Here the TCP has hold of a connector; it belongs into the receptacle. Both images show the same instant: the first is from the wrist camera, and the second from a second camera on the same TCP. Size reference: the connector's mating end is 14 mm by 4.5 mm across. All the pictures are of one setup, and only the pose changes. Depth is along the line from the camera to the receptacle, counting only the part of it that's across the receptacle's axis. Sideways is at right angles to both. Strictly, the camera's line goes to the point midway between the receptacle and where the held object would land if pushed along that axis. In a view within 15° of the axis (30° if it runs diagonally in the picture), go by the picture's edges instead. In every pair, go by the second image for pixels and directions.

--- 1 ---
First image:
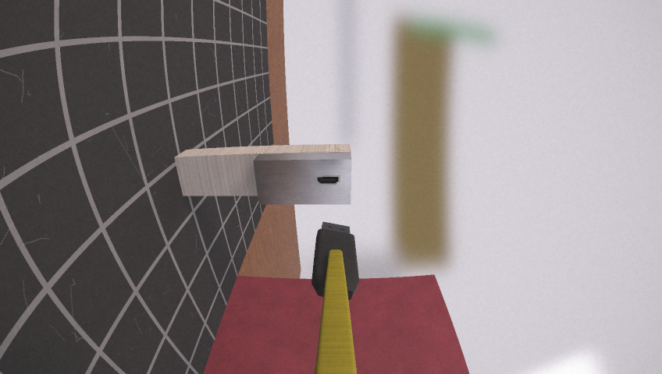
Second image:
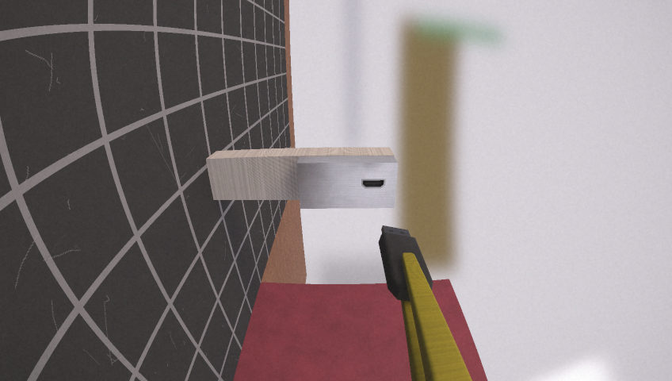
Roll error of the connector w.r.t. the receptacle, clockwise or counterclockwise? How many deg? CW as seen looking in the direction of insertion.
13° clockwise

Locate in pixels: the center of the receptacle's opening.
(373,183)

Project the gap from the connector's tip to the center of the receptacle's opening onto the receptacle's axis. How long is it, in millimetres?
55.2 mm

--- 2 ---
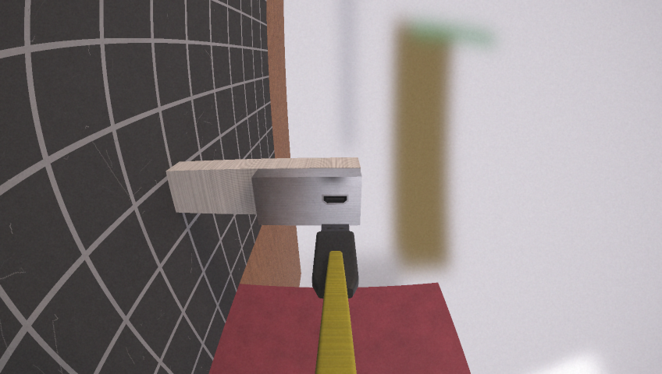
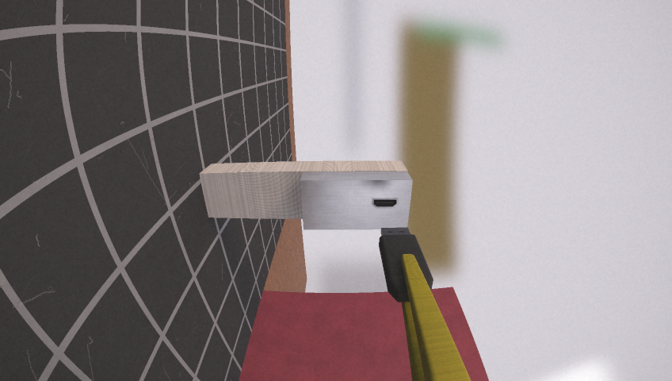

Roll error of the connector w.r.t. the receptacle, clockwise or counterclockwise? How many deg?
0°

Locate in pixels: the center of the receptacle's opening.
(385,203)

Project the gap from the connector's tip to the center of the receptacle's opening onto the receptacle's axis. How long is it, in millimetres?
32.3 mm

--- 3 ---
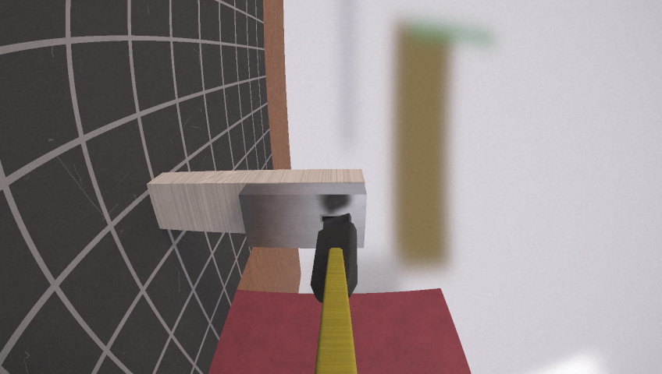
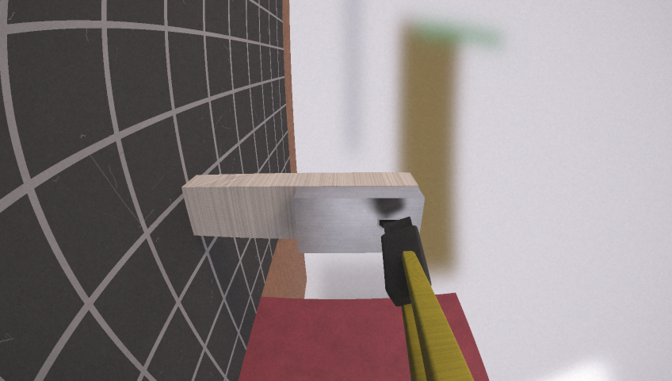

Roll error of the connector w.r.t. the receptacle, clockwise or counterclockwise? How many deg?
23° counterclockwise

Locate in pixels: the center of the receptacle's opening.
(392,223)

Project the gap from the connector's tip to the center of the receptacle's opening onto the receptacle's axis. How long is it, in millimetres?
6.8 mm

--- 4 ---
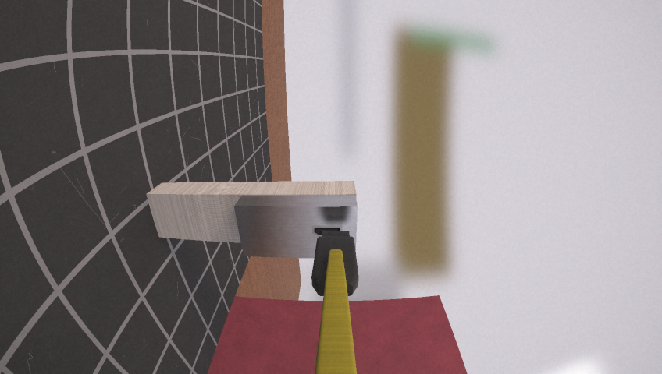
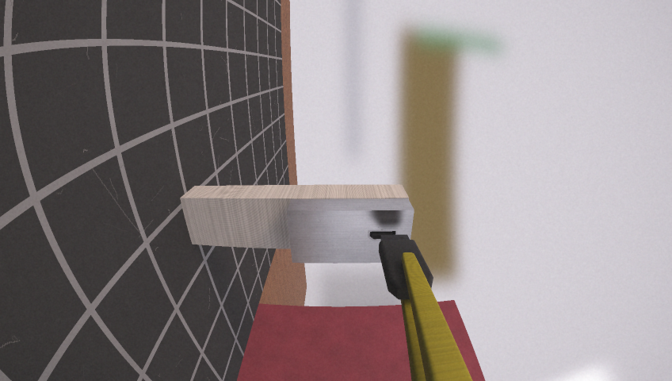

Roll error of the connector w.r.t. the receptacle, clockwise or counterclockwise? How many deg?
0°

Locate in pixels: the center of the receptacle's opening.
(382,235)

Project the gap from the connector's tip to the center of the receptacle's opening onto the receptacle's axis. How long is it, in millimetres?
7.9 mm

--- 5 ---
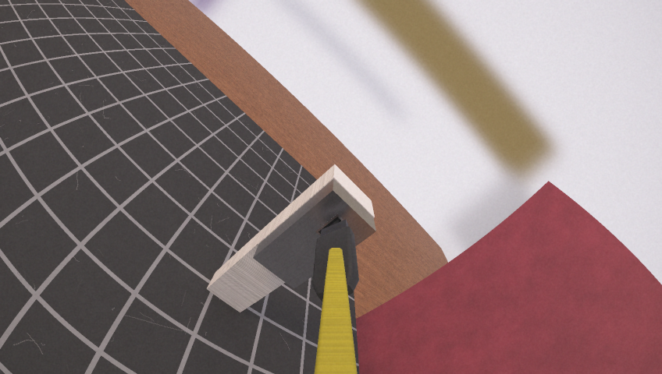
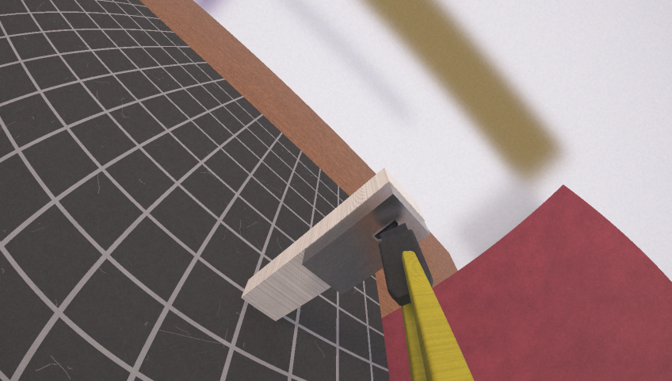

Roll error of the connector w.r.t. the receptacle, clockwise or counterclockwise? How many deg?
17° clockwise

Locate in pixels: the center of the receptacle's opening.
(387,230)

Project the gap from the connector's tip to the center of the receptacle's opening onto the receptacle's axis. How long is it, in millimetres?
5.8 mm

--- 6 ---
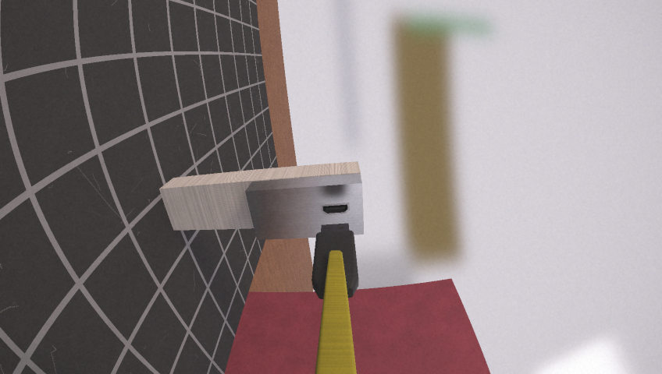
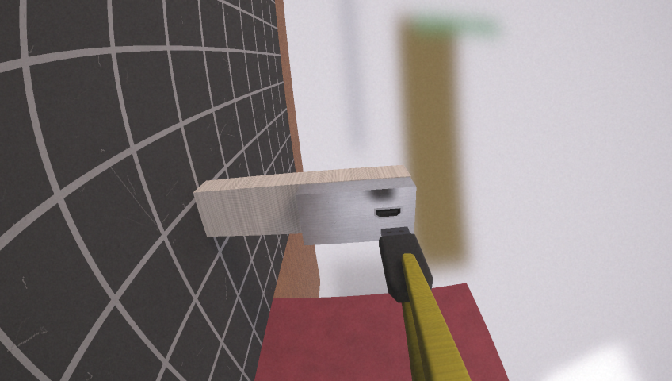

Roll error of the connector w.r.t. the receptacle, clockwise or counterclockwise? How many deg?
0°

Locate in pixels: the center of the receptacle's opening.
(388,212)

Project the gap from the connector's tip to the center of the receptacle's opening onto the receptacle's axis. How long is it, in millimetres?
19.9 mm
